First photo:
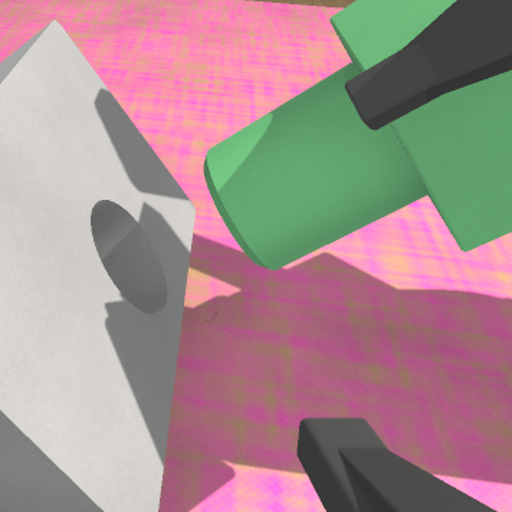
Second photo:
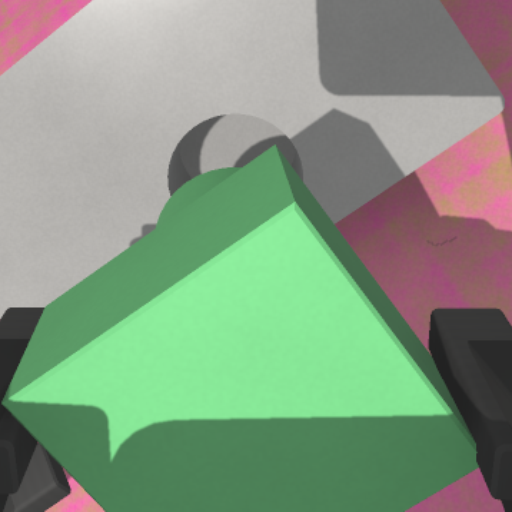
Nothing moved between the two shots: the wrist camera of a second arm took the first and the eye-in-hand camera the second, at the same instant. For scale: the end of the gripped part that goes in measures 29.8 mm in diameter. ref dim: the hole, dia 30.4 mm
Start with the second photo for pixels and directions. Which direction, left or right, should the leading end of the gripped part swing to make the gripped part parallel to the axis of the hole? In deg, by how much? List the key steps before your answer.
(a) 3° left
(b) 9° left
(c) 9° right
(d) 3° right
Leading end at (233, 239)
50 mm back along its center line: (247, 392)
If it were straight, that would be at (225, 402)
The difference has a component of 21.0 px right
At about 8.04 px/mm, that's 21.0 / 8.04 = 2.6 mm
Its back end leans asin(2.6 / 50) = 3° that way, so its leading end points left
Answer: d
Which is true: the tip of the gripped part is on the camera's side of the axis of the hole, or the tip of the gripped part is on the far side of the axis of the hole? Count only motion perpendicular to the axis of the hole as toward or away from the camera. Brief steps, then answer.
The second photo: leading end at (233, 239), hole at (235, 179)
The first photo: leading end at (235, 213), hole at (130, 256)
Let g be the gap along the axis, d the offset away from the second photo's camera, and s the offset to the right in the second photo
s ≈ 0.3 mm
In the second photo it looks 11.3 mm out along the axis: 0.33 g + 0.94 d = 11.3
In the first photo it looks 24.3 mm out along the axis: 0.91 g - 0.11 d + 0.4 s = 24.3
Solving: g = 26.9 mm, d = 2.6 mm
Answer: Far side
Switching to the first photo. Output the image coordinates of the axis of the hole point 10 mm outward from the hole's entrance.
(165, 237)
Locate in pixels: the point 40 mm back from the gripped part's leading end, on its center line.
(420, 111)
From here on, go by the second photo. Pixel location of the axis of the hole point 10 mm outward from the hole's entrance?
(234, 195)
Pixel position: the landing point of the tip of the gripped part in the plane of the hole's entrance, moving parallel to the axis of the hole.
(236, 191)
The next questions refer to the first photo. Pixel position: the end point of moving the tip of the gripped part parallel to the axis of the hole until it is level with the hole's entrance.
(135, 266)
